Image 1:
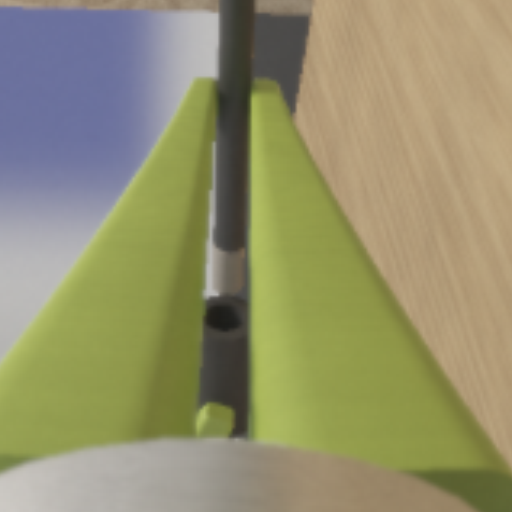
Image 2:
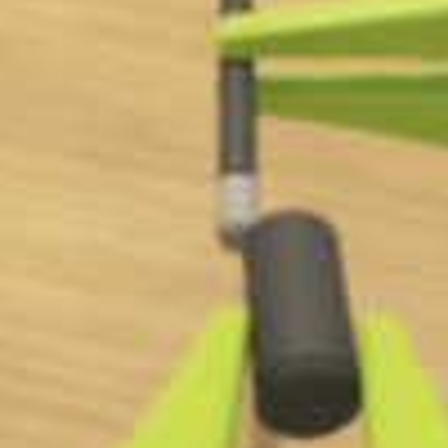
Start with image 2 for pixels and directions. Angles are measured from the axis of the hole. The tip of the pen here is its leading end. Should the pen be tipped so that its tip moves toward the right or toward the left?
Its tip should move toward the right.

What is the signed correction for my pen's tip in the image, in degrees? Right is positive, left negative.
2°

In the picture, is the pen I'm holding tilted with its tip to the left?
Yes

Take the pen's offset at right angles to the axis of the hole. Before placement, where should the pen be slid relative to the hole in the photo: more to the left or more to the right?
It should be slid more to the right.
